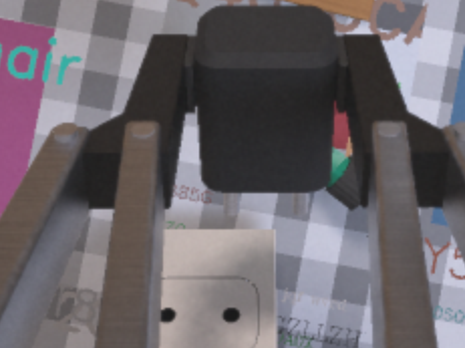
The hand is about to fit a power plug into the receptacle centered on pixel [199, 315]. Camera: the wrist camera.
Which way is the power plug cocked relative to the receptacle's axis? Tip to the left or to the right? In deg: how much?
0°

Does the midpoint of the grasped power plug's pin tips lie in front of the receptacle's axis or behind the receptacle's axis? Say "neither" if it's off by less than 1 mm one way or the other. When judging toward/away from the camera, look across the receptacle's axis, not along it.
Behind

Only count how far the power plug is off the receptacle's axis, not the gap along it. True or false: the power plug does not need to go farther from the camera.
True
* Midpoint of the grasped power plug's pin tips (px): (266, 211)
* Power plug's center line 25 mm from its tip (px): (266, 142)
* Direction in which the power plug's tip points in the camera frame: [0.00, 0.86, 0.50]
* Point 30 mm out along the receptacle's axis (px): (194, 244)
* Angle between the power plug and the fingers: 86°
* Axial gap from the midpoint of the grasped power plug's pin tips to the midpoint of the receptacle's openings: 37.7 mm
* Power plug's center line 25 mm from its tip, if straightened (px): (266, 142)
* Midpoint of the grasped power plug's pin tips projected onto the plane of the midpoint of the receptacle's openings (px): (266, 301)
